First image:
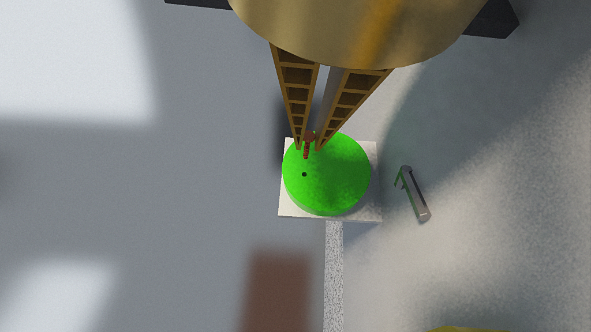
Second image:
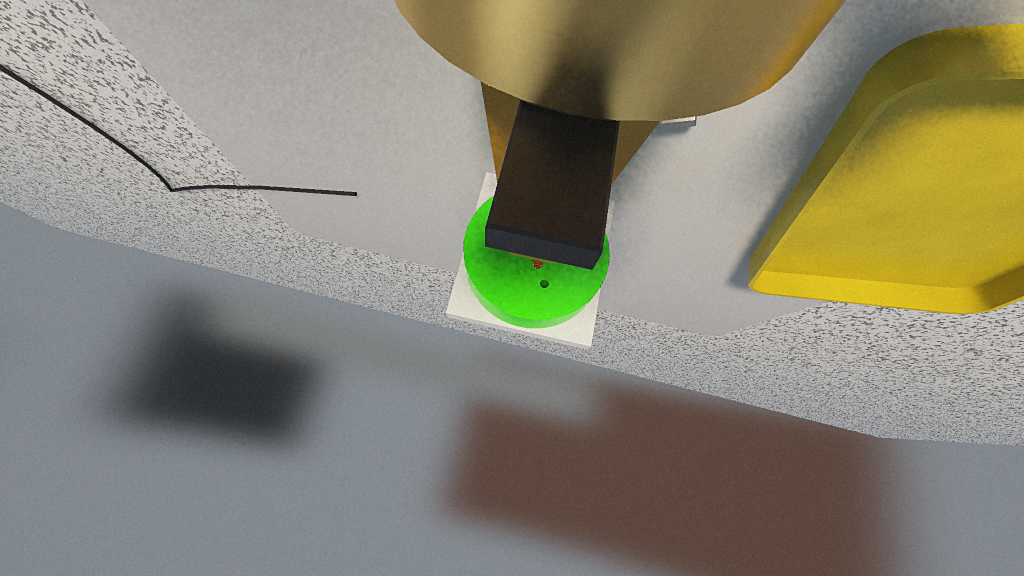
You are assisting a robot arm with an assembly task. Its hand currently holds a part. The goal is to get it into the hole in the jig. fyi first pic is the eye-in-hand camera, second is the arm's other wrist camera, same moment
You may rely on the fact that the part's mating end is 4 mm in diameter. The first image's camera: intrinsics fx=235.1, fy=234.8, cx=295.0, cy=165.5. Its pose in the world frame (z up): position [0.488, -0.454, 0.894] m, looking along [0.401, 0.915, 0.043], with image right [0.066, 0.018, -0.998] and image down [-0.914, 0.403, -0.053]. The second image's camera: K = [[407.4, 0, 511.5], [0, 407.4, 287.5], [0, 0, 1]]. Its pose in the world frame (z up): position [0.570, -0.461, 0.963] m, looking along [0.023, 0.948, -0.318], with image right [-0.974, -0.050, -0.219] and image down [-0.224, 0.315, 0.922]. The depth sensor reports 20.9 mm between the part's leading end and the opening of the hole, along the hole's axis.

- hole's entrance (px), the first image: [304, 174]
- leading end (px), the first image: [305, 157]
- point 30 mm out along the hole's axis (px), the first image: [305, 158]
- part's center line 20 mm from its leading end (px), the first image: [308, 138]
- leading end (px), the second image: [538, 265]
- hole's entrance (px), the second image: [544, 283]
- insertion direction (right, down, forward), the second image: [-0.05, 0.31, 0.95]
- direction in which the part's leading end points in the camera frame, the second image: [0.21, 0.42, 0.88]
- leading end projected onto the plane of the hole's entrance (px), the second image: [533, 280]
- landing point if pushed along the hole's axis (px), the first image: [304, 168]

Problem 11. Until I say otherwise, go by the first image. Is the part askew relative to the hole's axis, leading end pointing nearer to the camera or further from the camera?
nearer

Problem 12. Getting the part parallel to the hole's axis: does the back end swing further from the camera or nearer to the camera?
nearer

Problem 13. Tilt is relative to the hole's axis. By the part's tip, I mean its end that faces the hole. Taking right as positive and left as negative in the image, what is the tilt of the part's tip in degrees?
-4°

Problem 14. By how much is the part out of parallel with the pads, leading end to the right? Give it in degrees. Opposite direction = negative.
1

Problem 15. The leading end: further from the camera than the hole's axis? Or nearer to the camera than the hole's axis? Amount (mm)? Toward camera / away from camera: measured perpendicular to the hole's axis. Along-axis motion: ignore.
further, 5.3 mm

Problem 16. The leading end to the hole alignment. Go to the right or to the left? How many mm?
left, 0.2 mm
